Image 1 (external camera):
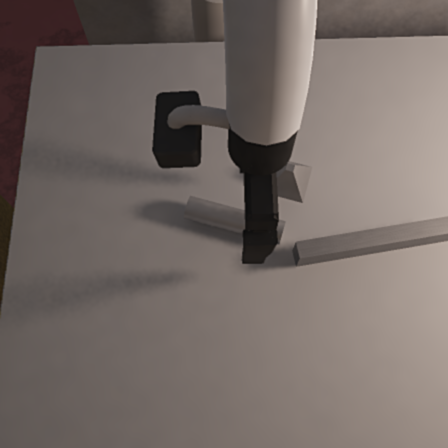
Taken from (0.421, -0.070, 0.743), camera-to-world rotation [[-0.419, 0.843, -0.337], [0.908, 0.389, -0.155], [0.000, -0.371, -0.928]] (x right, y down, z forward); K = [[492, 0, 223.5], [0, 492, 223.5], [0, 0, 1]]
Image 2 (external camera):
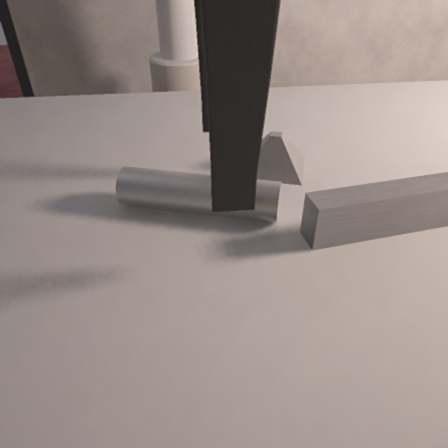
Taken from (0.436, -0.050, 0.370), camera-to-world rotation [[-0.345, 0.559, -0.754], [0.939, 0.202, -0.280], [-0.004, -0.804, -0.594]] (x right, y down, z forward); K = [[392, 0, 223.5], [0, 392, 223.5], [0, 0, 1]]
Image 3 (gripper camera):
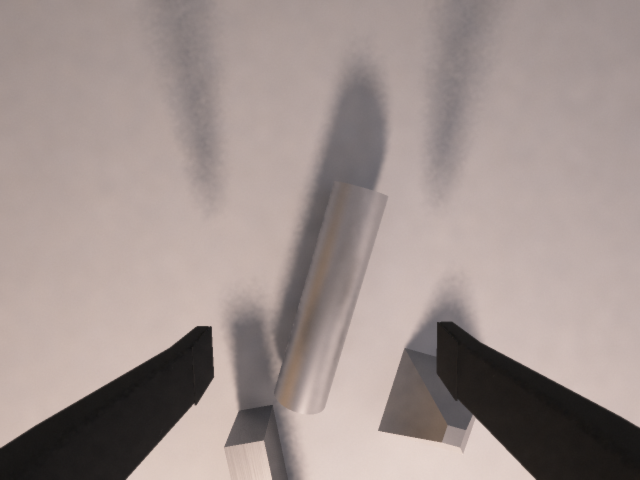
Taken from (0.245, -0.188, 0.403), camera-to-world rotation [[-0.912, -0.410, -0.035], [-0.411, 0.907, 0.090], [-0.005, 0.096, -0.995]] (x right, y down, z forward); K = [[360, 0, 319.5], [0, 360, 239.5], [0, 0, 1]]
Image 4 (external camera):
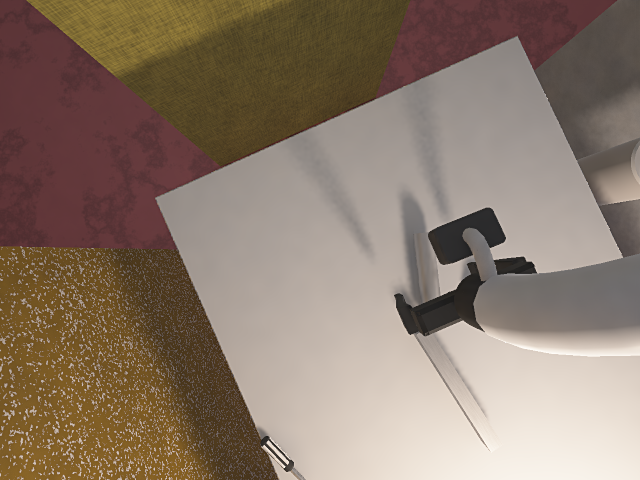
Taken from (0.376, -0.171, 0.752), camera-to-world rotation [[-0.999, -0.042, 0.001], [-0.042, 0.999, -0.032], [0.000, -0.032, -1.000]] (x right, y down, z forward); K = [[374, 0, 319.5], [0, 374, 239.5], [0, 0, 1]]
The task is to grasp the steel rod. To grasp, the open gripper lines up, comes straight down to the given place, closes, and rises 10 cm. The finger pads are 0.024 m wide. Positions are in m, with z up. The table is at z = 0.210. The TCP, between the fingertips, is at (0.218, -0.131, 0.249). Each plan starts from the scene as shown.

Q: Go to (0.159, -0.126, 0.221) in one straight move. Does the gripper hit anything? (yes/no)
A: yes

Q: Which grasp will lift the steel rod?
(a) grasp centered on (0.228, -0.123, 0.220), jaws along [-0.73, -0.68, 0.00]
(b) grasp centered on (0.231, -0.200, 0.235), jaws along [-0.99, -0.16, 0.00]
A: (a)

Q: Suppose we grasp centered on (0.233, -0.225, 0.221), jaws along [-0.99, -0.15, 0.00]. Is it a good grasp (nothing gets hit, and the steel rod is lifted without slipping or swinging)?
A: No.

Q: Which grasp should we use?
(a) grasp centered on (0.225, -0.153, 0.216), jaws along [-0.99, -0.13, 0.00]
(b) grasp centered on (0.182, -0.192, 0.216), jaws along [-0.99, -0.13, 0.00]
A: (a)

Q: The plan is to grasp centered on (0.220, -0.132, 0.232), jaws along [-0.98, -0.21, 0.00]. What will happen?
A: It slips out of the fingers as they lift.

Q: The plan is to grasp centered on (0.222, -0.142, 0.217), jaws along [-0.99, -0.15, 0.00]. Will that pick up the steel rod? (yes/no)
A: yes

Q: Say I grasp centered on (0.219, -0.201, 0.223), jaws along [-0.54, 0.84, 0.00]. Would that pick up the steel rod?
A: No

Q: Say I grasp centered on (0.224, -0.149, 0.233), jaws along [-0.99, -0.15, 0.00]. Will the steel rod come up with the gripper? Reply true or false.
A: false

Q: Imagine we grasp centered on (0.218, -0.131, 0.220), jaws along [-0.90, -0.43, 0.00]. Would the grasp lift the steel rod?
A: Yes

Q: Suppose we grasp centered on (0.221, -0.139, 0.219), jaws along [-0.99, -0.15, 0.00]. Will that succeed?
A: Yes.

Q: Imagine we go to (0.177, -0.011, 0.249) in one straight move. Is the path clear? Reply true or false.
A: true

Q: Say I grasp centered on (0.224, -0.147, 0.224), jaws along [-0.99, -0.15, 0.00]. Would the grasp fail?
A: No

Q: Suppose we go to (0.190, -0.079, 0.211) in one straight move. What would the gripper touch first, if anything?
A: The solid steel pyramid
